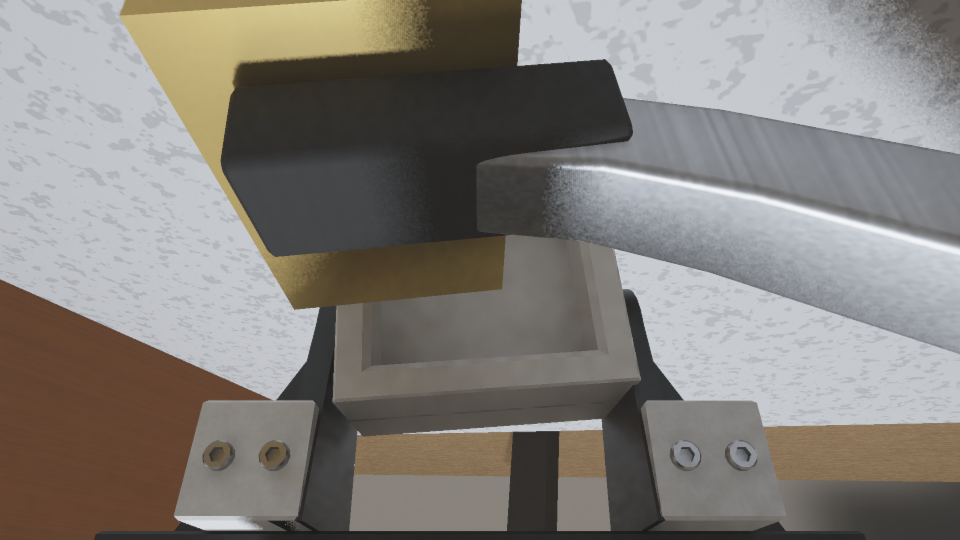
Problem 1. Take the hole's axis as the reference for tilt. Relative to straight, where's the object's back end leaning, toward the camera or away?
It's leaning away from the camera.

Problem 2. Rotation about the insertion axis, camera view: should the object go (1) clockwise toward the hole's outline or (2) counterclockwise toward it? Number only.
1

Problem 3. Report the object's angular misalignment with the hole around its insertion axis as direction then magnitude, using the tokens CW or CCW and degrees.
CCW 2

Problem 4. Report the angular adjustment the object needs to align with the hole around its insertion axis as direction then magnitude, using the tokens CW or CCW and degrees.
CW 2

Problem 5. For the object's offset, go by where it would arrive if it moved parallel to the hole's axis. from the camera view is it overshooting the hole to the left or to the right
to the left

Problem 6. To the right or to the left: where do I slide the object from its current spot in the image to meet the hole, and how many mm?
To the right, 12 mm

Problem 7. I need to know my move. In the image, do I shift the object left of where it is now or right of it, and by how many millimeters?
Right of it, 12 mm
